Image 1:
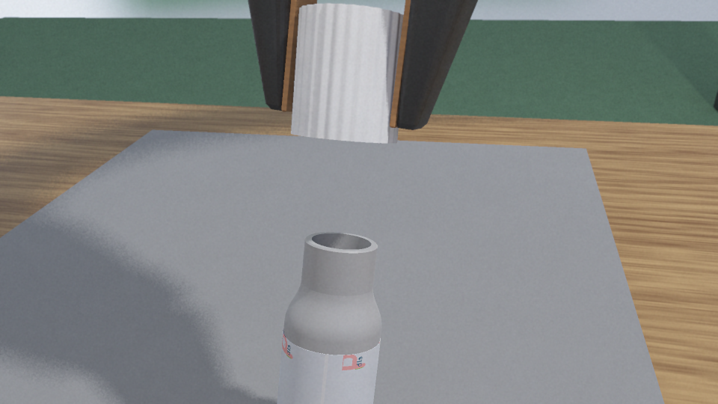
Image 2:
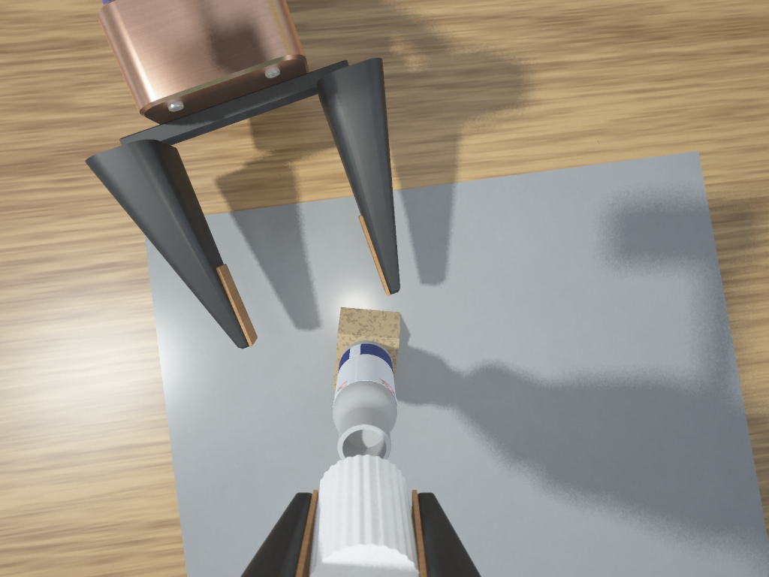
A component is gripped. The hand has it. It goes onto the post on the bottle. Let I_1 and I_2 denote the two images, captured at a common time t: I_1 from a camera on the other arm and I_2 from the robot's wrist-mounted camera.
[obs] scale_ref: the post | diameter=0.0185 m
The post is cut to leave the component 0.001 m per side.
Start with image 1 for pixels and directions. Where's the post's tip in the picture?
(341, 241)
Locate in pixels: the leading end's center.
(344, 138)
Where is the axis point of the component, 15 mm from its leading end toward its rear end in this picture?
(349, 73)
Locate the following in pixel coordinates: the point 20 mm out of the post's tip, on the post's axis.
(349, 162)
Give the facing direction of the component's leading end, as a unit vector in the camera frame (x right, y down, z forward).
[-0.09, 0.99, 0.15]
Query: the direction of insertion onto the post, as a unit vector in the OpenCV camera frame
[-0.11, 0.98, 0.18]
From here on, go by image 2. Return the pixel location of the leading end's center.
(362, 491)
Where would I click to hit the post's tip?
(364, 448)
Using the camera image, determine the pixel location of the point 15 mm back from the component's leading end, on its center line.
(363, 536)
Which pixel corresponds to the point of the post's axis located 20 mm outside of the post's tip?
(363, 491)
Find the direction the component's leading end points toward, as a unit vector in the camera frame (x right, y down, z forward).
[-0.05, -0.31, 0.95]
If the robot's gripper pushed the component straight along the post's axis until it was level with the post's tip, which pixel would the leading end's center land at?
(364, 434)
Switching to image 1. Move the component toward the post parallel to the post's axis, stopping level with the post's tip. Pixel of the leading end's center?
(333, 245)
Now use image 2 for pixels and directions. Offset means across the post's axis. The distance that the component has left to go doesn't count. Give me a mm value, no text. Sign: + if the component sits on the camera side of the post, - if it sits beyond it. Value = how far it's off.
5.6
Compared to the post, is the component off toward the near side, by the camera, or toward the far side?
Toward the near side, 5.6 mm.
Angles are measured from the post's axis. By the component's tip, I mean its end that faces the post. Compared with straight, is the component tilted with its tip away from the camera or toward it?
It's tilted with its tip toward the camera.
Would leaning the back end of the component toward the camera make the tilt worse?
No
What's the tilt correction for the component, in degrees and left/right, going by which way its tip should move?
2° right
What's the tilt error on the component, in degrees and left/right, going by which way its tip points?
2° left
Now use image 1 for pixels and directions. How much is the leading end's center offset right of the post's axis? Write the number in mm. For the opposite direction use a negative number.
-1.8
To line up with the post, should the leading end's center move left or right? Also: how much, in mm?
Right, 1.8 mm
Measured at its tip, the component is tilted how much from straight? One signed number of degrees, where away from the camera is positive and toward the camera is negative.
-2°
